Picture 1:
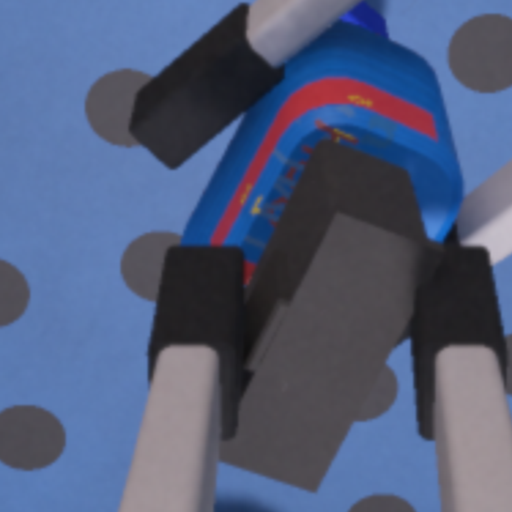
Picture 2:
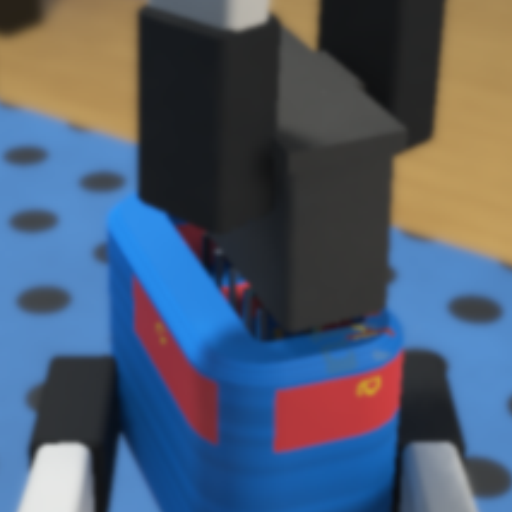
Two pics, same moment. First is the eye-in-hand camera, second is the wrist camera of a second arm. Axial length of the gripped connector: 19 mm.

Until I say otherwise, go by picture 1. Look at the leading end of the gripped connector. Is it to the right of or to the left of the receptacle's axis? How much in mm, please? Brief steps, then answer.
Leading end at [311, 261], receptacle at [311, 270]
Gap along the axis ≈ 2.4 mm
Pushed straight in, it lands at [310, 250]
Its miss has a component of 0.1 px to the left
Scale that way ≈ 9.09 px/mm
Offset = 0.1 / 9.09 = 0.0 mm
Answer: 0.0 mm
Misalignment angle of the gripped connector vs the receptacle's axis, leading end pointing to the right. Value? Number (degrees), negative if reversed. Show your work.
Leading end at [311, 261]
10 mm back along its center line: [318, 308]
If it were straight, that would be at [313, 309]
The difference has a component of 4.7 px to the right
At about 9.74 px/mm, that's 4.7 / 9.74 = 0.5 mm
Its back end leans asin(0.5 / 10) = 3° that way, so its leading end points to the left
Answer: -3
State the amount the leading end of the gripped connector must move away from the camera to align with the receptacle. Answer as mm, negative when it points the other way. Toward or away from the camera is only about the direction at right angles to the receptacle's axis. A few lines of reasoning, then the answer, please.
Picture 1: leading end at [311, 261], receptacle at [311, 270]
Picture 2: leading end at [278, 250], receptacle at [259, 263]
Let g be the gap along the axis, d the offset away from picture 1's camera, and s the offset to the right in picture 1
s ≈ 0.0 mm
In picture 1 it looks -0.9 mm out along the axis: 0.5 g + 0.87 d = -0.9
In picture 2 it looks 1.3 mm out along the axis: 0.87 g + 0.31 d - 0.38 s = 1.3
Solving: g = 2.3 mm, d = -2.4 mm
Answer: 2.4
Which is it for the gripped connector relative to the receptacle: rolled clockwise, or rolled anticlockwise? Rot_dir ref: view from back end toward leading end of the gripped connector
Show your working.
Across its leading end, its midline runs from [265, 244] to [356, 278]
Matched to the receptacle, that would run from [266, 243] to [355, 279]
So it's rolled about 2° anticlockwise
Answer: anticlockwise
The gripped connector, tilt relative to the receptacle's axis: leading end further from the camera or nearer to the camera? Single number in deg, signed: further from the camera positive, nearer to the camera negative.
1
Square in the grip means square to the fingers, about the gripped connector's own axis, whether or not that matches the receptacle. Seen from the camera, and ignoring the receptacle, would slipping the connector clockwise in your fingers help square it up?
No
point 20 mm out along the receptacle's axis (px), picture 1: [317, 371]
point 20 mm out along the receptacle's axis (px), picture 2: [263, 83]
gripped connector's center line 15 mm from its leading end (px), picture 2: [278, 118]
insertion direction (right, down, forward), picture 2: [-0.01, 0.90, 0.44]
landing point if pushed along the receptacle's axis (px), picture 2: [277, 271]
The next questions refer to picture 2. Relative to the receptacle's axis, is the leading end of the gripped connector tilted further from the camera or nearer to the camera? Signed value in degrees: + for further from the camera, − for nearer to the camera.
3
